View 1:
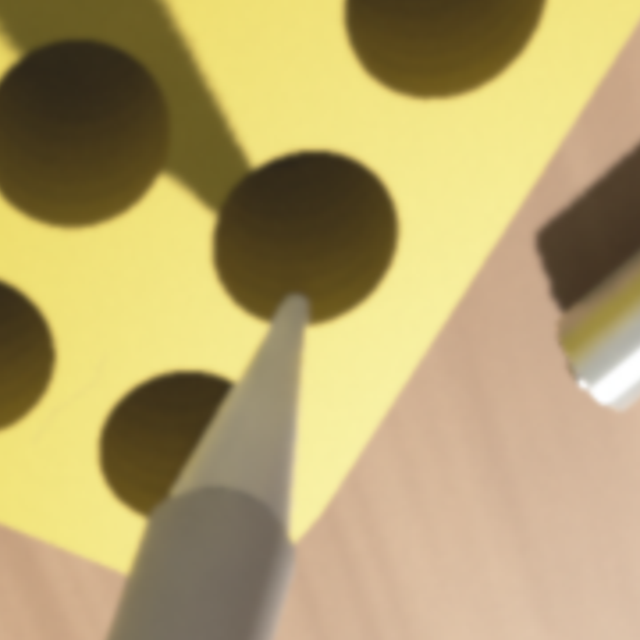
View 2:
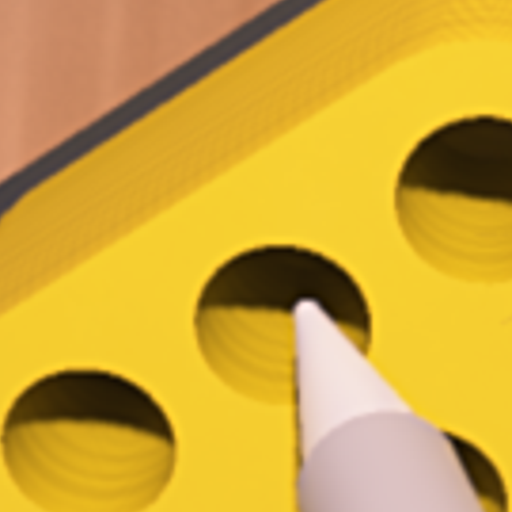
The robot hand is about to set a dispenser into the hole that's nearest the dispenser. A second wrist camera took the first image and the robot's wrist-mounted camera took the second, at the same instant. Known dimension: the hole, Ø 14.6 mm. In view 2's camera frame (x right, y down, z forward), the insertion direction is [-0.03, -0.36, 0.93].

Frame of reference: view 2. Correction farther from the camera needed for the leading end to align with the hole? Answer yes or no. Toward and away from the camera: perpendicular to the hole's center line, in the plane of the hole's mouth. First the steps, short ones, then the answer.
View 2: leading end at [306, 313], hole at [283, 326]
View 1: leading end at [295, 306], hole at [304, 241]
Let g be the gap along the axis, d the offset away from view 2's camera, and s the offset to the right in view 2
s ≈ 1.6 mm
In view 2 it looks -1.4 mm out along the axis: 0.44 g + 0.9 d - 0.01 s = -1.4
In view 1 it looks 4.6 mm out along the axis: 0.46 g - 0.88 d + 0.09 s = 4.6
Solving: g = 3.5 mm, d = -3.2 mm
Final answer: Yes
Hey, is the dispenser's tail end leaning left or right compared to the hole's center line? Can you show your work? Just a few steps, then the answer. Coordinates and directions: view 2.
Leading end at [306, 313]
30 mm back along its center line: [382, 493]
If it were straight, that would be at [262, 501]
The difference has a component of 114.8 px right
At about 14.68 px/mm, that's 114.8 / 14.68 = 7.8 mm
Its tail end leans asin(7.8 / 30) = 15° that way, so its leading end points left
Final answer: Right
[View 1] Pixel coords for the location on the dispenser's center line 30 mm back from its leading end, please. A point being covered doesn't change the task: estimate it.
[214, 563]
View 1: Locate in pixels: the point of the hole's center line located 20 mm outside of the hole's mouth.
[319, 374]
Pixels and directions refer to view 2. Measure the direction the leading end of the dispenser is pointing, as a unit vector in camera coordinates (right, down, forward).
[-0.30, -0.35, 0.89]
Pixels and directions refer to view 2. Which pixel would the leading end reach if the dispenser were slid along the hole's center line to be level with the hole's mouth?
[310, 295]
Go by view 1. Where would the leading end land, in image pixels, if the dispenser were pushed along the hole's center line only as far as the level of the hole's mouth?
[293, 284]
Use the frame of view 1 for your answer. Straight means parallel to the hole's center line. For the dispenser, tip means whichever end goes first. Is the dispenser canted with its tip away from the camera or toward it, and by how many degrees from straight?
Tip toward the camera, 6°
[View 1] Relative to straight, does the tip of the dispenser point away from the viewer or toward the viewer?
toward
